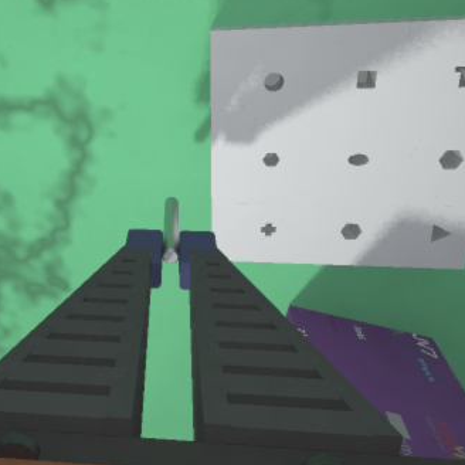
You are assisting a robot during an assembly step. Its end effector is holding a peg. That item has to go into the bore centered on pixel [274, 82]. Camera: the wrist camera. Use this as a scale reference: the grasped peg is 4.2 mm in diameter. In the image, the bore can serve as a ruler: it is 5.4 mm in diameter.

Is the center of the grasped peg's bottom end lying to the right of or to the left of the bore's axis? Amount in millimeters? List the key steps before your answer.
Leading end at x=171, y=202, bore at x=274, y=82
Gap along the axis ≈ 9.3 mm
Pushed straight in, it lands at x=174, y=189
Its miss has a component of 104.8 px to the left
Scale that way ≈ 3.37 px/mm
Offset = 104.8 / 3.37 = 31.1 mm
So: Left, 31.1 mm
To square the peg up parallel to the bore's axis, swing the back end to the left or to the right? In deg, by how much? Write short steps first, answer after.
Leading end at x=171, y=202
20 mm back along its center line: x=171, y=237
If it were straight, that would be at x=165, y=236
The difference has a component of 5.7 px to the right
At about 3.83 px/mm, that's 5.7 / 3.83 = 1.5 mm
Its back end leans asin(1.5 / 20) = 4° that way, so its leading end points to the left
So: Left, 4°
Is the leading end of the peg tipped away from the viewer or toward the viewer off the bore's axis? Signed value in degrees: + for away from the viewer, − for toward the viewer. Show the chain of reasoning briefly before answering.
If it were straight, the peg would be seen about 27° from end-on
It's seen about 27° from end-on
Its back end leans 27 - 27 = 0°
So: 0
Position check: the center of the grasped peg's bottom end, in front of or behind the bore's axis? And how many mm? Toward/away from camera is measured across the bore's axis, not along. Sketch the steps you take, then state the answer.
Leading end at x=171, y=202, bore at x=274, y=82
Gap along the axis ≈ 9.3 mm
Pushed straight in, it lands at x=174, y=189
Its miss has a component of 101.9 px away from the viewer
Scale that way ≈ 3.14 px/mm
Offset = 101.9 / 3.14 = 32.5 mm
So: Behind, 32.5 mm
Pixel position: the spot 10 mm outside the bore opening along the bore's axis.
x=278, y=89
